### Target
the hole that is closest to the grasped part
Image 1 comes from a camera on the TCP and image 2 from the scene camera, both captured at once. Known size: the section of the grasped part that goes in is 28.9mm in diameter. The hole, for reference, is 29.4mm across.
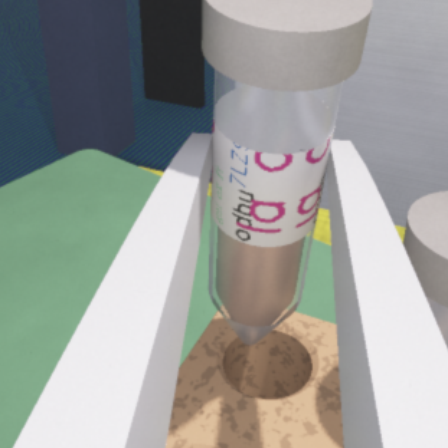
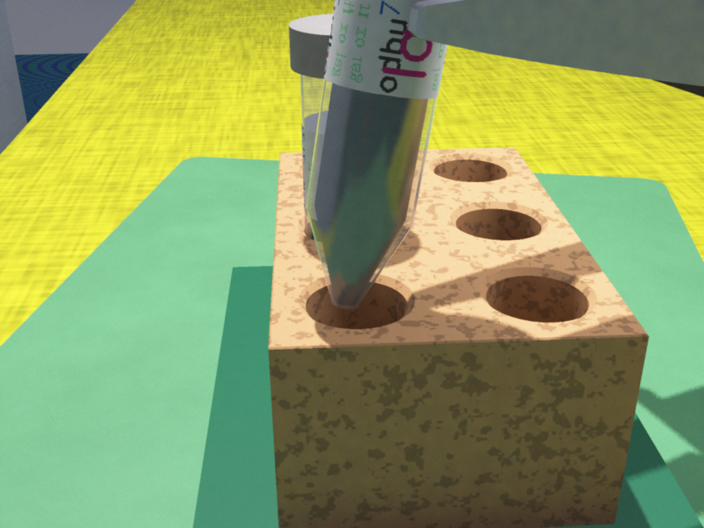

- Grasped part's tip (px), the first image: (250, 335)
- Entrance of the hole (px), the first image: (267, 357)
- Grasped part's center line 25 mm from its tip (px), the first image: (255, 288)
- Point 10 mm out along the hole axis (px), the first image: (269, 335)
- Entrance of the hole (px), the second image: (356, 298)
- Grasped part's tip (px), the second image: (344, 303)
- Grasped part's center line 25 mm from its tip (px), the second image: (359, 217)
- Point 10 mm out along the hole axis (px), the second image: (356, 267)
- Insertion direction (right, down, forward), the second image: [0.00, 0.89, 0.45]
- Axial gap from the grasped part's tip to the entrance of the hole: 3.0 mm
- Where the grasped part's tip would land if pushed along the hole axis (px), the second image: (344, 313)
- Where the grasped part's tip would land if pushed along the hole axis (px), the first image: (249, 342)

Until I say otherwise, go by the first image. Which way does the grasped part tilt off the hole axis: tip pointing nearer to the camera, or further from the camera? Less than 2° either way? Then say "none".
Further

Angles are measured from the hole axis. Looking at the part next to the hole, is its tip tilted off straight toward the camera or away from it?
Its tip is tilted off away from the camera.

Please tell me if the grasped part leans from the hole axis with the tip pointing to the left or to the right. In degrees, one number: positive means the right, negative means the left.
-2.6

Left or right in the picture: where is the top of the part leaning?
Right

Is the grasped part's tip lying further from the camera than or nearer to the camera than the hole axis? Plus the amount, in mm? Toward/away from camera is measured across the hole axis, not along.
6.2 mm further

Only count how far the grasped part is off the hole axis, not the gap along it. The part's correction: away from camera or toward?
Toward the camera.
